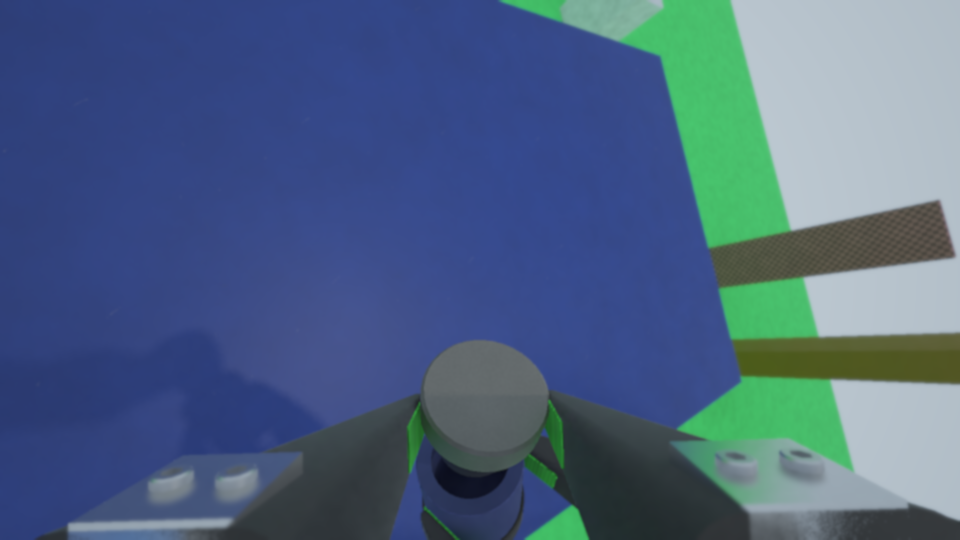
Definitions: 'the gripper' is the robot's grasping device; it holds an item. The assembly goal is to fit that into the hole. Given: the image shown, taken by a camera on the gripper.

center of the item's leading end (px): (473, 438)
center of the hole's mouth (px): (470, 457)
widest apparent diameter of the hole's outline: 79 px
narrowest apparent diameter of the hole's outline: 77 px
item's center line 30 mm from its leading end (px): (486, 391)
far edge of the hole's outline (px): (467, 421)
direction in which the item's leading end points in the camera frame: [-0.13, 0.75, 0.65]
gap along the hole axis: 10.2 mm

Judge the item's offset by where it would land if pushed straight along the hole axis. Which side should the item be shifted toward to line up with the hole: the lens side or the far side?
the lens side

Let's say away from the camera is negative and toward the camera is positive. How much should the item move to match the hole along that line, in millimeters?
+1.4 mm

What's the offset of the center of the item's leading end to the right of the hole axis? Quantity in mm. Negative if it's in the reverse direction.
1.8

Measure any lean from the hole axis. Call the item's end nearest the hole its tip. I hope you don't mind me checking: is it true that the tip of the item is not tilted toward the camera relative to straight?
Yes

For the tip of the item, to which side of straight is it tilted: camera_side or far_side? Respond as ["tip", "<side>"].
["tip", "far_side"]

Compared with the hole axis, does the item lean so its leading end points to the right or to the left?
left
